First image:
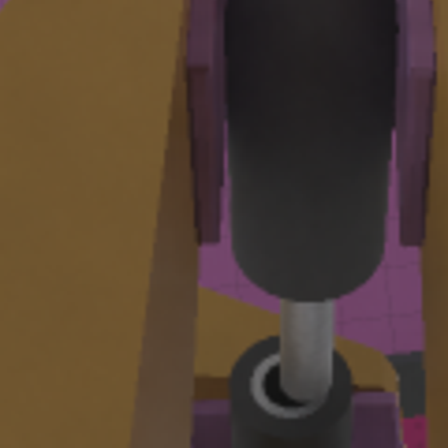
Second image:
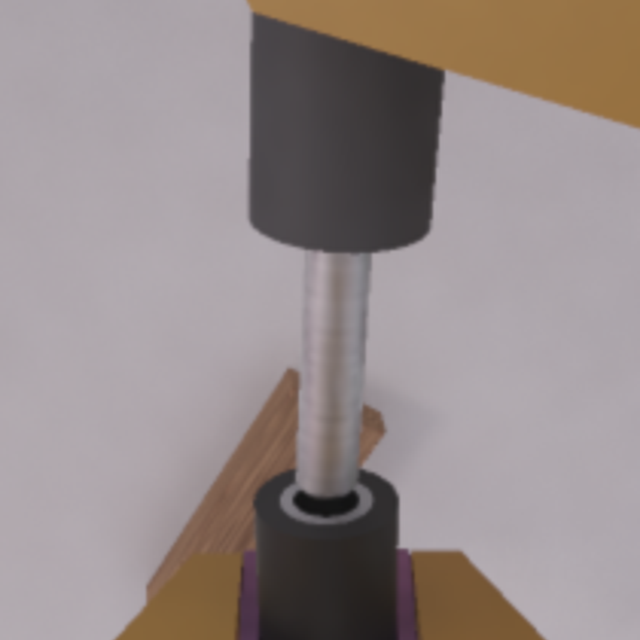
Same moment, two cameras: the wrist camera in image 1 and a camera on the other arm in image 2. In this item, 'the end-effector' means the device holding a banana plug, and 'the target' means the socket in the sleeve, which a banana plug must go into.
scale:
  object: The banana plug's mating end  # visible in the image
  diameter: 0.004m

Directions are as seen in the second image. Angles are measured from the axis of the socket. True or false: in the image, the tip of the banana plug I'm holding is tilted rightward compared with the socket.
False
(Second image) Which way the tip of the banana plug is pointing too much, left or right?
It points too much to the left.
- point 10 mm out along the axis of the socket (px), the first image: [290, 301]
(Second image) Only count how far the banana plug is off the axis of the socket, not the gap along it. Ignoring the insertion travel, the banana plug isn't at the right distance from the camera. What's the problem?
It's too far from the camera.
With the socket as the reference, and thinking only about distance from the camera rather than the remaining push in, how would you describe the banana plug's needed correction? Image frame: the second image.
Closer to the camera
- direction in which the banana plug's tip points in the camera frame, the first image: [0.01, 0.72, 0.69]
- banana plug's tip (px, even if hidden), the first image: [305, 382]
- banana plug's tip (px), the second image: [326, 488]
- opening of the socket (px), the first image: [291, 384]
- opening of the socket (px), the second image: [326, 500]
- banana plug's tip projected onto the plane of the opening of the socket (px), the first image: [305, 384]
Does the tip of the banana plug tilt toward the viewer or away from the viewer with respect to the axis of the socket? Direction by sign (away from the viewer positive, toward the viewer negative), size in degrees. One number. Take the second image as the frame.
0
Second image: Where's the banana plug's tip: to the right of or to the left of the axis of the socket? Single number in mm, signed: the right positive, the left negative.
0.0
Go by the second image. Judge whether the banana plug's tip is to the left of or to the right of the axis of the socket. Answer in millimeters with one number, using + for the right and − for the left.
0.0
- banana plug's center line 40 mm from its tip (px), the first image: [311, 14]
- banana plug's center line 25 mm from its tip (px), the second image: [346, 96]
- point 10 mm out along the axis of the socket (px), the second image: [324, 359]
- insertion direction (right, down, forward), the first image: [0.02, 0.76, 0.65]
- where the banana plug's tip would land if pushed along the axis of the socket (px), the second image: [326, 491]
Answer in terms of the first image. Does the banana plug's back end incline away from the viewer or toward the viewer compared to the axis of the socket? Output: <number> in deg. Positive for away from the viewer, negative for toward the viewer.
-3
